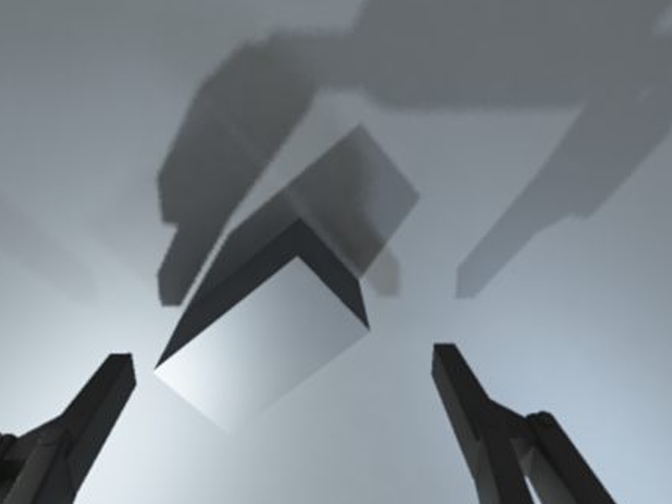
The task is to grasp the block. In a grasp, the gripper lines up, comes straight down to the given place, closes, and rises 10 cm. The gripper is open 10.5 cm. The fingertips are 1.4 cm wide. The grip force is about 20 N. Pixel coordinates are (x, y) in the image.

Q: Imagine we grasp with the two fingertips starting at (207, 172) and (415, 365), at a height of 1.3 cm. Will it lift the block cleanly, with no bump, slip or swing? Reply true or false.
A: true
